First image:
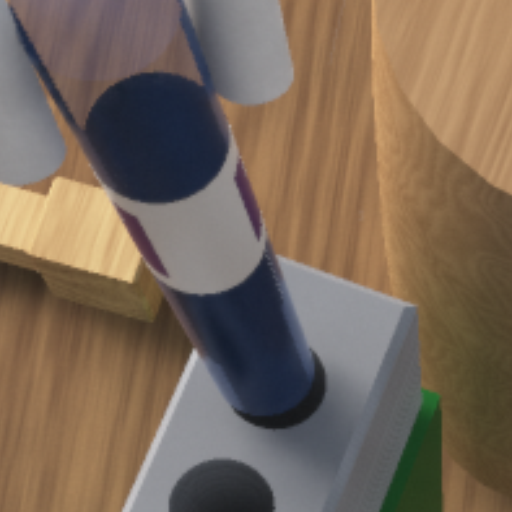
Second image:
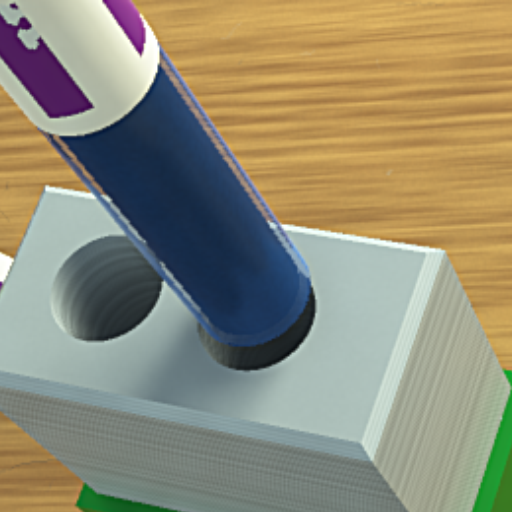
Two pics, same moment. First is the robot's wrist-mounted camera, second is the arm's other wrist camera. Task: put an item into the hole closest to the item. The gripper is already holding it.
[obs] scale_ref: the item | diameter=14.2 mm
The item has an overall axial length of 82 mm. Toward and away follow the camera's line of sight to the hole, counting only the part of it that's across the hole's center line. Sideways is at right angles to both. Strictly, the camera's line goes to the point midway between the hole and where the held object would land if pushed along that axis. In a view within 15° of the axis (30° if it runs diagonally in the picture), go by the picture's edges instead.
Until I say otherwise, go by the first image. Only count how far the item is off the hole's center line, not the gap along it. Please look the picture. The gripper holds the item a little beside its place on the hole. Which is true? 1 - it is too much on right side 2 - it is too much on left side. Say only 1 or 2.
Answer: 2
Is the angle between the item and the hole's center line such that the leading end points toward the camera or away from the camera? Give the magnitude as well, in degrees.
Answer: Away, 1 degree
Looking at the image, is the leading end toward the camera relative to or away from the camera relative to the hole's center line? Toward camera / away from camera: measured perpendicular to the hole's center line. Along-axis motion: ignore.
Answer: Away
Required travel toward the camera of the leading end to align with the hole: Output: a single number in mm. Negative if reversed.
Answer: +1.0
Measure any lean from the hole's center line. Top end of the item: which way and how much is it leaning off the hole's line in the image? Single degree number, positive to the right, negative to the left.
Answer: -3°
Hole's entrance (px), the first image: [275, 381]
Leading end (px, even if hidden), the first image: [265, 371]
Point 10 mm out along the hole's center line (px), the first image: [266, 352]
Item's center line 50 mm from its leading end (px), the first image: [184, 196]
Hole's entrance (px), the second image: [256, 314]
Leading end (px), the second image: [256, 297]
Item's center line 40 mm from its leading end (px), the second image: [94, 80]
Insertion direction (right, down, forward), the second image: [0.20, 0.35, 0.91]
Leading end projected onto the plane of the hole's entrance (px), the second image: [262, 305]
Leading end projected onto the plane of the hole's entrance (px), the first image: [267, 376]
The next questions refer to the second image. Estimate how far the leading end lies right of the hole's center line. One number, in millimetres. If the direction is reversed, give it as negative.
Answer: +1.2
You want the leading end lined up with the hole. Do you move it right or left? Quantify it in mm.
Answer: Left, 1.2 mm
